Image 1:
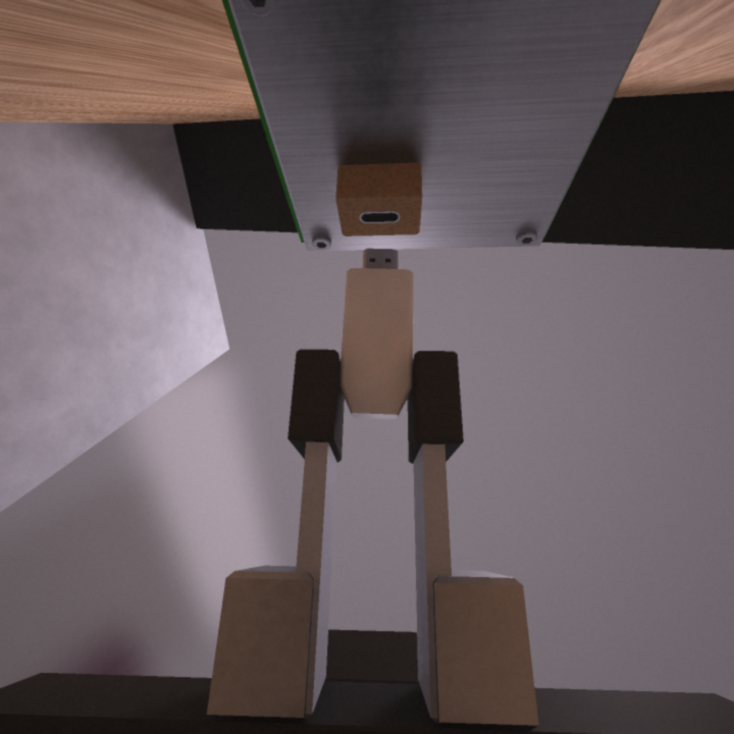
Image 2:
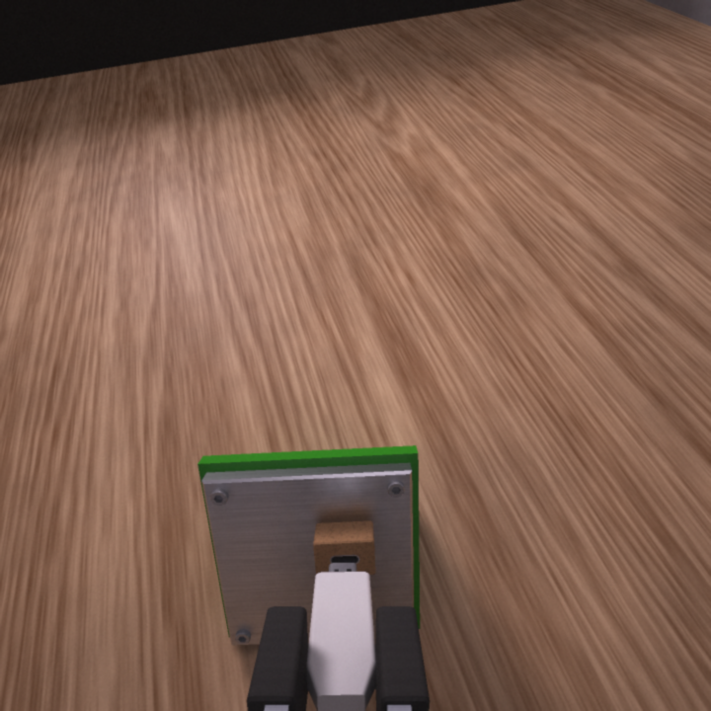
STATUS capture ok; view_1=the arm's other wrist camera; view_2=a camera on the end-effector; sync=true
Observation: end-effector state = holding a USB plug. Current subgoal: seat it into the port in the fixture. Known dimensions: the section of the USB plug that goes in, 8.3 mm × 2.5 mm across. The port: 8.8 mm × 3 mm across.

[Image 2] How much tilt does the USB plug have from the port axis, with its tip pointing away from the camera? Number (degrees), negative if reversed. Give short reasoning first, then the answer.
Tip at (342, 565)
30 mm back along its center line: (341, 659)
If it were straight, that would be at (339, 667)
The difference has a component of 7.6 px nearer to the camera
At about 3.28 px/mm, that's 7.6 / 3.28 = 2.3 mm
Its tail end leans asin(2.3 / 30) = 4° that way, so its tip points further from the camera
Final answer: 4

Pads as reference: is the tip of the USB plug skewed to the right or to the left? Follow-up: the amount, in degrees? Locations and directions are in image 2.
1° left

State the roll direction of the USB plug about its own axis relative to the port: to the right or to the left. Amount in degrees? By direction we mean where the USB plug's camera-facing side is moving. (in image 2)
3° right

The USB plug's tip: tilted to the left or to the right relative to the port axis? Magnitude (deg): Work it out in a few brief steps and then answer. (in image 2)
Tip at (342, 565)
30 mm back along its center line: (341, 659)
If it were straight, that would be at (339, 667)
The difference has a component of 2.0 px to the right
At about 4.38 px/mm, that's 2.0 / 4.38 = 0.5 mm
Its tail end leans asin(0.5 / 30) = 1° that way, so its tip points to the left
Final answer: 1° left

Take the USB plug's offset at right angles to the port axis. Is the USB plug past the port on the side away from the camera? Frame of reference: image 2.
No

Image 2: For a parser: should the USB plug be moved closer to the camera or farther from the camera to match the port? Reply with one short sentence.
It should be moved farther from the camera.

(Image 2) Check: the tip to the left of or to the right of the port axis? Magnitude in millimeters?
0.5 mm left

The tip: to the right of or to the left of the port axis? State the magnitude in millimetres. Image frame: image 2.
0.5 mm left
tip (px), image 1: (380, 251)
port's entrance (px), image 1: (379, 217)
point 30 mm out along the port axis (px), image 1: (377, 331)
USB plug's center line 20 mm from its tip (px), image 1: (377, 328)
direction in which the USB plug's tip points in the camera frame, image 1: [0.04, -0.95, 0.30]
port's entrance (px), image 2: (344, 559)
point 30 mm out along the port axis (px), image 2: (342, 652)
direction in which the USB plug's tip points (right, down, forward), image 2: [-0.02, -0.20, 0.98]
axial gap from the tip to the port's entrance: 6.6 mm
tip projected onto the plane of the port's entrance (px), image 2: (343, 549)
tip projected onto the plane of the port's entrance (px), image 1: (381, 228)

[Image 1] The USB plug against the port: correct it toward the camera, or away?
toward the camera

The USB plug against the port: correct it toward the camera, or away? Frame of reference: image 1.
toward the camera
